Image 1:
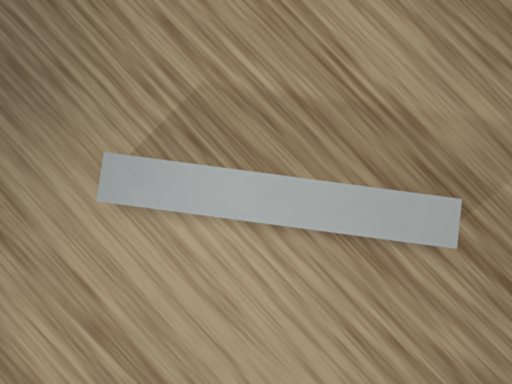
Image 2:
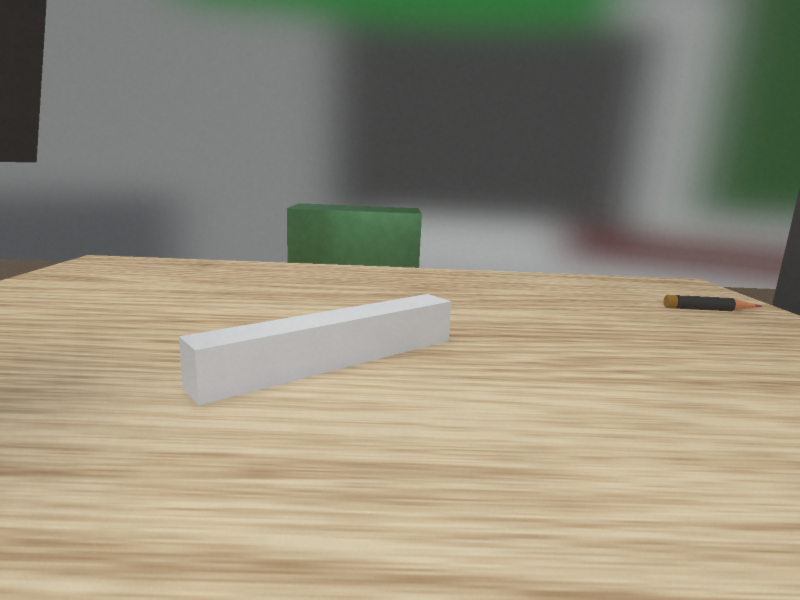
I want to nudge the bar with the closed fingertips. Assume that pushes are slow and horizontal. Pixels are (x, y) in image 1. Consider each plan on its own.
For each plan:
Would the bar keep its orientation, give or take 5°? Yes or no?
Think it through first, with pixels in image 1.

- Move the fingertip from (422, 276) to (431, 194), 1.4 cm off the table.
Center of mass: (277, 201)
Looking along the push, its line passes 7.8 cm right of the center of mass.
Pushing on the right turns it counterclockwise.
Answer: No

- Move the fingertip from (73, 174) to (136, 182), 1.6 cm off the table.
Center of mass: (277, 201)
The line of the push goes through the center of mass.
That leaves almost no lever to turn it.
Answer: Yes

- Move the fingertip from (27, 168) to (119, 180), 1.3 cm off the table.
Center of mass: (277, 201)
The line of the push goes through the center of mass.
That leaves almost no lever to turn it.
Answer: Yes
